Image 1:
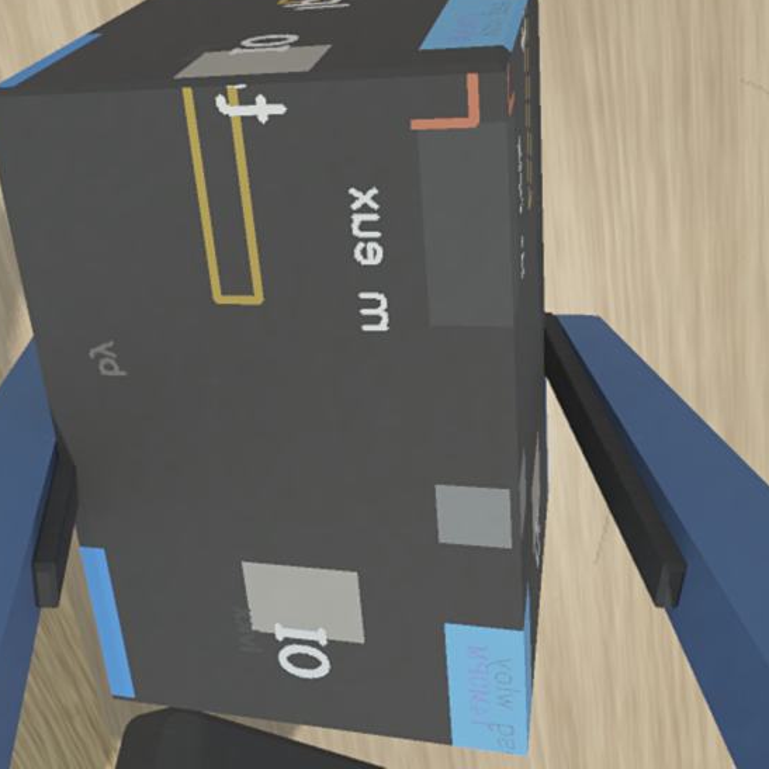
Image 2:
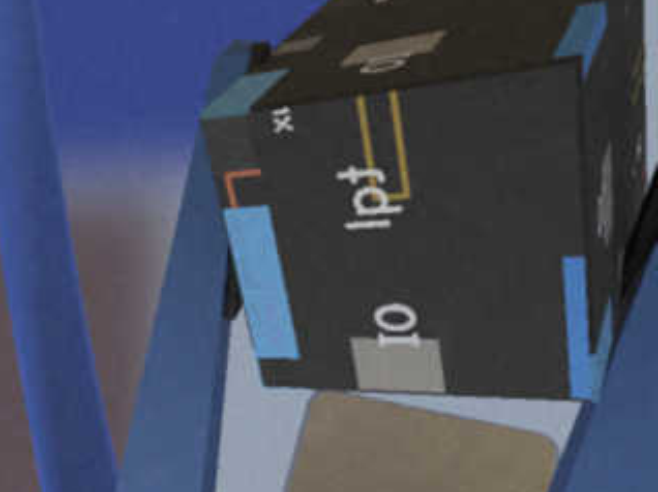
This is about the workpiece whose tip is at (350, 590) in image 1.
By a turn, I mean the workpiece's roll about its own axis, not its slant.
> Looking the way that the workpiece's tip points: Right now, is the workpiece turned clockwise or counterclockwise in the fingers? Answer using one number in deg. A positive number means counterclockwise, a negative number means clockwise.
-17
